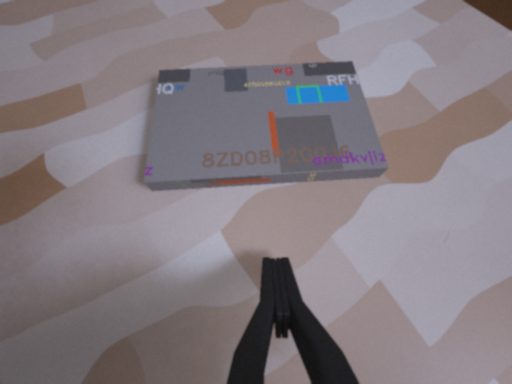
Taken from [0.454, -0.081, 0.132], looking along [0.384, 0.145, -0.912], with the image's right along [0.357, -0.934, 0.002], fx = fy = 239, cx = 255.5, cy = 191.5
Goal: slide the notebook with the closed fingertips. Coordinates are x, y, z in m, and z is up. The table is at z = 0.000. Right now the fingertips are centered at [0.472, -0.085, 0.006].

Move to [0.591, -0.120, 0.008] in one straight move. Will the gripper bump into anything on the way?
Yes.
